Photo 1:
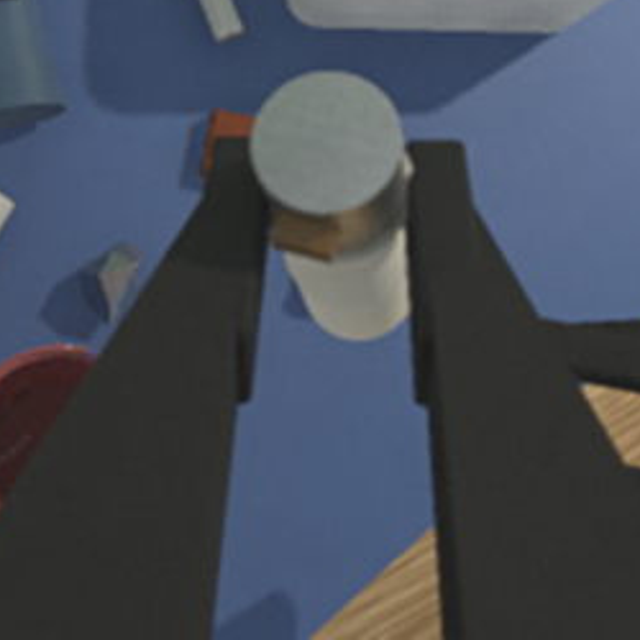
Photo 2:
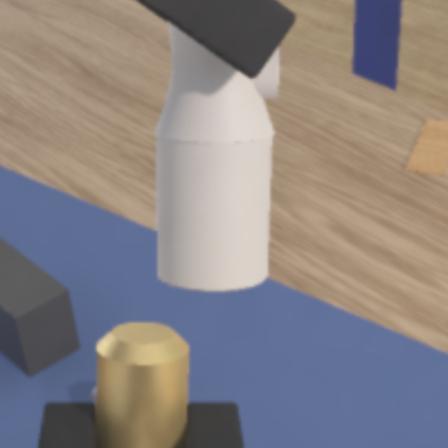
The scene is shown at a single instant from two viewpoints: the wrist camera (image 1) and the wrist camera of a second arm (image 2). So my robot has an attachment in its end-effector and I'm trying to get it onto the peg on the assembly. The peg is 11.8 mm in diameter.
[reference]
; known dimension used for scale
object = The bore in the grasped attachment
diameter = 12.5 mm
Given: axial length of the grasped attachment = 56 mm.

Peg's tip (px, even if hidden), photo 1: [514, 382]
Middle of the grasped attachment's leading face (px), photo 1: [360, 283]
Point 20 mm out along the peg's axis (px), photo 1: [529, 349]
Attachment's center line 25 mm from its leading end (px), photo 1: [347, 231]
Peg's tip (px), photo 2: [143, 332]
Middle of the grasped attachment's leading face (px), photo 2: [211, 275]
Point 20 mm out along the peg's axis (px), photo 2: [146, 177]
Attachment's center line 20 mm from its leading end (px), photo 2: [214, 141]
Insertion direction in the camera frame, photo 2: [-0.02, 0.94, 0.33]
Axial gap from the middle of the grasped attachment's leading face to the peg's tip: 0.4 mm
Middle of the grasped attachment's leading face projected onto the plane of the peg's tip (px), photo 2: [211, 278]
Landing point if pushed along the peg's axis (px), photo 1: [360, 283]
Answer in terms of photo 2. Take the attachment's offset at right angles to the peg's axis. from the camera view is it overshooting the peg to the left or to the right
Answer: to the right
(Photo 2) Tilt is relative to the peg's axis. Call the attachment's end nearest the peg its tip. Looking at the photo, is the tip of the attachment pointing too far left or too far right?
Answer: It's pointing too far right.
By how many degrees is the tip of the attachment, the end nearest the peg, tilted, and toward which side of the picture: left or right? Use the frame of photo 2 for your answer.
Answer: 1.6° to the right
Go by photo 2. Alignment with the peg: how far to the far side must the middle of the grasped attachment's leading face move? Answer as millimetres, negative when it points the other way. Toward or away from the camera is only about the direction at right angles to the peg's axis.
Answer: -24.0
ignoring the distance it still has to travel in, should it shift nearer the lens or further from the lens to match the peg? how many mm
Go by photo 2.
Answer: nearer the lens, 24.0 mm
